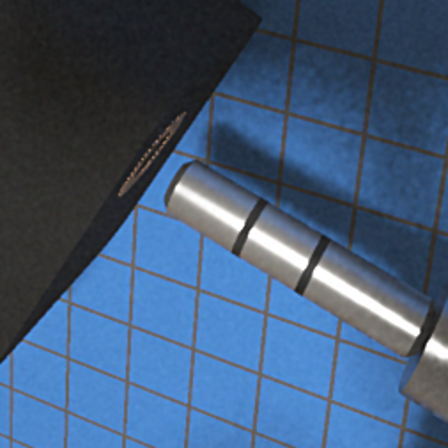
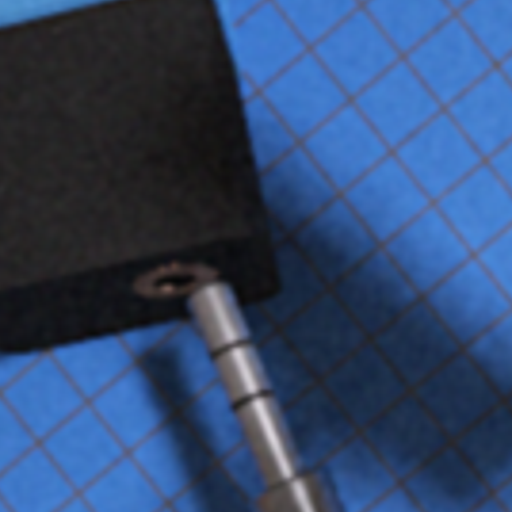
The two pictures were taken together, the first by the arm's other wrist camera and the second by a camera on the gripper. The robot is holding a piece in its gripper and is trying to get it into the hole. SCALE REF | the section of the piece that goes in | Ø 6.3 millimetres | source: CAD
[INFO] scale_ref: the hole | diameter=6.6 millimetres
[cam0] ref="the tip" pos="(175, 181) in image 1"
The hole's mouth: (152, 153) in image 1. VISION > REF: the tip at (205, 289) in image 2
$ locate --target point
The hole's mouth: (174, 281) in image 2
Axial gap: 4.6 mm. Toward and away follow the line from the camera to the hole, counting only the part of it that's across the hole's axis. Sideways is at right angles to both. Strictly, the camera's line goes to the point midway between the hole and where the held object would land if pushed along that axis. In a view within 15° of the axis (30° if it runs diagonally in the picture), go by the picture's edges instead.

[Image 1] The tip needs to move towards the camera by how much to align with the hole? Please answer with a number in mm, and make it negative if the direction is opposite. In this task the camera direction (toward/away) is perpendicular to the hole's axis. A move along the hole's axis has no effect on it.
-9

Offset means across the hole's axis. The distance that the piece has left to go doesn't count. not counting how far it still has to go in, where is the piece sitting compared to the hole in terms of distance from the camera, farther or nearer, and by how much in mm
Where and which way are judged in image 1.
nearer, 9 mm

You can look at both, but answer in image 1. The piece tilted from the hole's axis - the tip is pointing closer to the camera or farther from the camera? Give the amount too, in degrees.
Farther, 7.4°

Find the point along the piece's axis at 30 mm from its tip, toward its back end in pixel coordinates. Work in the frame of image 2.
(288, 489)

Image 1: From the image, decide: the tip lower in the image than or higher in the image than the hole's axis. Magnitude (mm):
Lower, 1 mm

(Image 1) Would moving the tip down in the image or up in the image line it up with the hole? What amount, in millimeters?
Up, 1 mm

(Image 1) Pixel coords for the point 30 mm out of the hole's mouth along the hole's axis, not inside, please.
(357, 322)

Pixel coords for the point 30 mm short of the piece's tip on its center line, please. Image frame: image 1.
(425, 333)

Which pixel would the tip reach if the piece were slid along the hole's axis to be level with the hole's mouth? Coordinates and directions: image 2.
(198, 257)

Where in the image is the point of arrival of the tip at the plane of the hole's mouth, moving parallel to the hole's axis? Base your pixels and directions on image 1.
(142, 155)

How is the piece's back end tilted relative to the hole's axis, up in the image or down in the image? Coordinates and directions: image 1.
Up

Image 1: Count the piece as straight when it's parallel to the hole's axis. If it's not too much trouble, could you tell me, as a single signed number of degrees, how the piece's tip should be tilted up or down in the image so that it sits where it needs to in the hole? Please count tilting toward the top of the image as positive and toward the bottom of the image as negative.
+8.0°

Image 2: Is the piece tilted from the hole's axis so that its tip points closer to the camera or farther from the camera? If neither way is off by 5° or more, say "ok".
ok

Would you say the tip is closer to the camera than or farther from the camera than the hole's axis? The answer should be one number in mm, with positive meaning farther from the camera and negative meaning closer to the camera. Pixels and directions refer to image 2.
-8

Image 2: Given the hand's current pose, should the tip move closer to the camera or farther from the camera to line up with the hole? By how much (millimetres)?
Farther, 8 mm
